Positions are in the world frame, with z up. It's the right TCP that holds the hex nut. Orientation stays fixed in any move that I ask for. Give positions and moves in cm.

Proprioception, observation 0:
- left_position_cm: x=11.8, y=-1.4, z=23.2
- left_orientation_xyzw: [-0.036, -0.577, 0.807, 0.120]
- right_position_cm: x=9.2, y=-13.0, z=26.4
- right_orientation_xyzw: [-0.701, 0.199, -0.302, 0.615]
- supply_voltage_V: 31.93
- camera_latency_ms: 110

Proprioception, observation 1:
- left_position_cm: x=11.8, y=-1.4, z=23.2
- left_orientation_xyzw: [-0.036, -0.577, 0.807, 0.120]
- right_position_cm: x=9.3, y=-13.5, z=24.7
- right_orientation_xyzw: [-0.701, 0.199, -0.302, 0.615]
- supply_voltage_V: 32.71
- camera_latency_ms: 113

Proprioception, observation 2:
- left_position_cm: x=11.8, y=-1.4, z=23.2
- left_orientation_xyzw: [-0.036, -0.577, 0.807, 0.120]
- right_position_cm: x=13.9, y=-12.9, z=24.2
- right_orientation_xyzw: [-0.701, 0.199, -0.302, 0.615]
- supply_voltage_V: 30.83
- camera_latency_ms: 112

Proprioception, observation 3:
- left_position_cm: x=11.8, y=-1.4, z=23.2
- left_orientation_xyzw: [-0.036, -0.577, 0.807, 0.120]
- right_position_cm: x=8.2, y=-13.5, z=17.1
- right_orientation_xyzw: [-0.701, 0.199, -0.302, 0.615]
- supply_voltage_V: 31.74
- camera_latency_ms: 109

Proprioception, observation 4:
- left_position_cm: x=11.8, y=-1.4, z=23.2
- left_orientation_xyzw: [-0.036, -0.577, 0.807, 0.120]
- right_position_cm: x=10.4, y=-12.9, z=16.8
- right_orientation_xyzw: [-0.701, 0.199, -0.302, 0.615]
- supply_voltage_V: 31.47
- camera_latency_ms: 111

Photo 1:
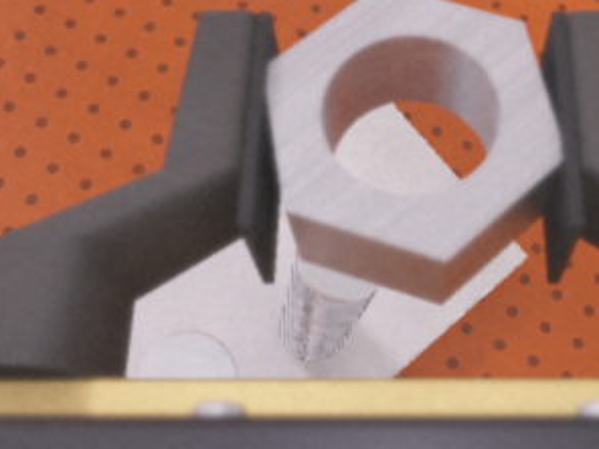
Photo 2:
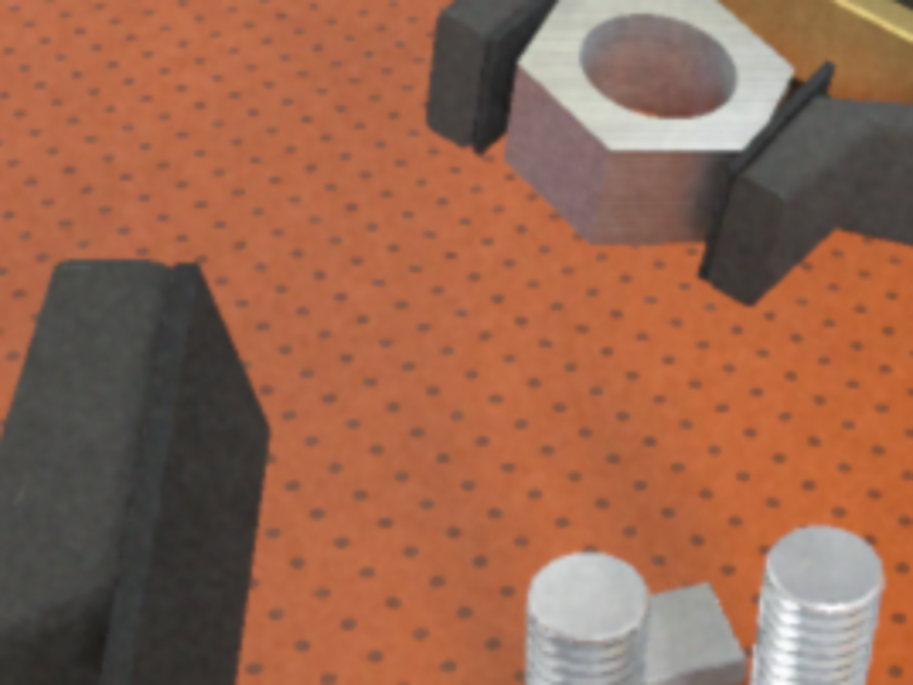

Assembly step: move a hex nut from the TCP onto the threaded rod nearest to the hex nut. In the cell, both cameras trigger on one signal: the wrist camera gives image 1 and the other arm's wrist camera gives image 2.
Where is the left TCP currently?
x=11.8, y=-1.4, z=23.2
